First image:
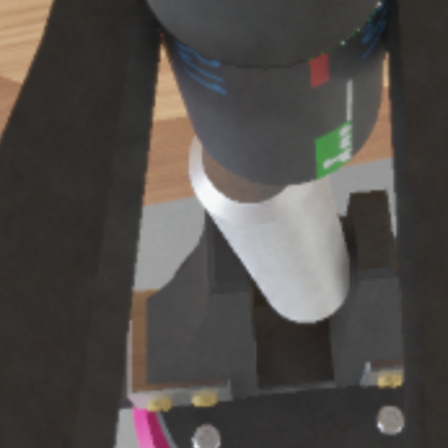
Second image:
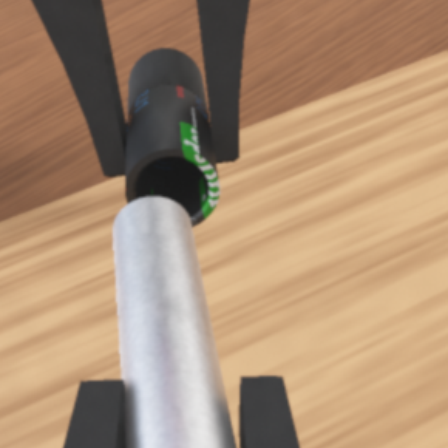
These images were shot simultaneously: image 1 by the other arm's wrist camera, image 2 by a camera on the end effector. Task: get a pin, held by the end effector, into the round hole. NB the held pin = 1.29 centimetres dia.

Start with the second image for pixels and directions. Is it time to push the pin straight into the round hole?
No. Tilt the pin's back end 4 degrees left, pivoting on its leading end. Shift the pin 3.8 mm right and 1.4 mm farther from the camera. Then push it straight in.
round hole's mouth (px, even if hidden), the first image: (284, 88)
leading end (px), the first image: (251, 152)
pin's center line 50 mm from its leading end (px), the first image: (302, 264)
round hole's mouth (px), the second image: (172, 192)
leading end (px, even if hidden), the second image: (151, 225)
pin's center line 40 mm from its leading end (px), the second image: (177, 421)
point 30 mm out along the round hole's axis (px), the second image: (179, 306)
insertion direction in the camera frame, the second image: [-0.07, -0.74, 0.67]
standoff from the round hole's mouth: 11.5 mm
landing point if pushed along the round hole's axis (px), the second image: (150, 186)
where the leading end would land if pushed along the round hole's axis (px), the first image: (241, 108)
